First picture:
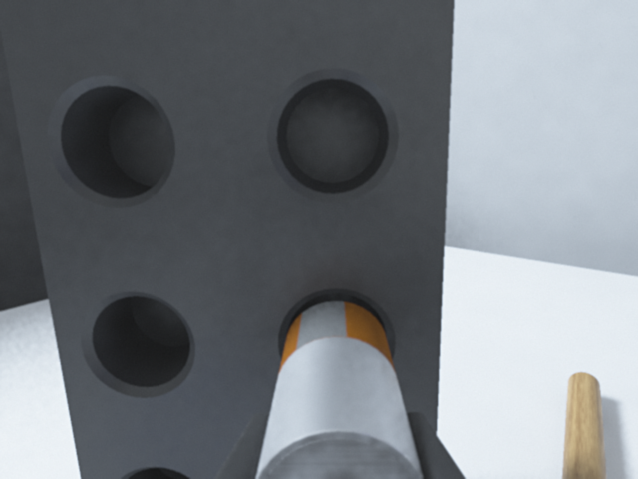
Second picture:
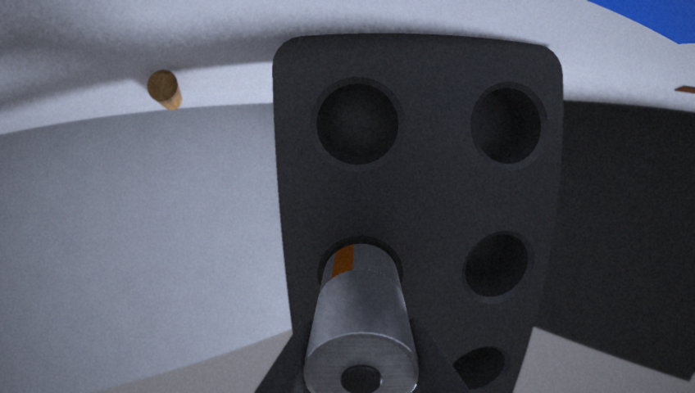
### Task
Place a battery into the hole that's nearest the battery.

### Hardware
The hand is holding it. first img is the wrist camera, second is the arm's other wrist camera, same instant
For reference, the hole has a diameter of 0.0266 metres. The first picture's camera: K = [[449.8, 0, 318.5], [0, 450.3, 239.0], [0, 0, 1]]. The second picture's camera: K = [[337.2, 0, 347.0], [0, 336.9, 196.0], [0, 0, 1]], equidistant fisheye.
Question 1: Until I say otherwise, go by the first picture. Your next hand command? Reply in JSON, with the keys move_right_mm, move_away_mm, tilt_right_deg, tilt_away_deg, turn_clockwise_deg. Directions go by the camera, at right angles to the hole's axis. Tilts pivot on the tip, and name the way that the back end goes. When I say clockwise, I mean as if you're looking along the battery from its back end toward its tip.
{"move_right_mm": 0.1, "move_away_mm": -0.3, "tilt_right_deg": 0, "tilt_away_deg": 0, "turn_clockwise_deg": 0}

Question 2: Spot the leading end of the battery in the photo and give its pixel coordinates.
(336, 348)

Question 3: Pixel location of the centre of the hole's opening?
(336, 344)

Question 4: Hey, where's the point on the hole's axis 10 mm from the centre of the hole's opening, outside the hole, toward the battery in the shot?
(336, 363)

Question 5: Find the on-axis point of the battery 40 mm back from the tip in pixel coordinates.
(338, 459)

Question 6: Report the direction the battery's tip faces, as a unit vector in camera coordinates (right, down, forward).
[0.03, -0.23, 0.97]

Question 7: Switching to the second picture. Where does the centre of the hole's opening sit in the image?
(360, 275)

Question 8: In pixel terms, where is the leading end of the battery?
(360, 277)

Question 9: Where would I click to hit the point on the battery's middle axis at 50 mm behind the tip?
(361, 378)

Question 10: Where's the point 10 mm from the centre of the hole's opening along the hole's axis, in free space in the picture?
(360, 289)

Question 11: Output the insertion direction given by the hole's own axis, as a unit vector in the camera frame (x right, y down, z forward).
[0.03, -0.23, 0.97]

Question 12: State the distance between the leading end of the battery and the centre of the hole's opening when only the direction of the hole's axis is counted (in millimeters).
2 mm

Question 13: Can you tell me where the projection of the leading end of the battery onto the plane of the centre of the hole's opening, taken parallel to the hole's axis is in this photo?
(360, 275)

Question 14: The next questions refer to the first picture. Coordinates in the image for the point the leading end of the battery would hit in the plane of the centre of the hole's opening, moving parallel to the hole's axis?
(336, 345)
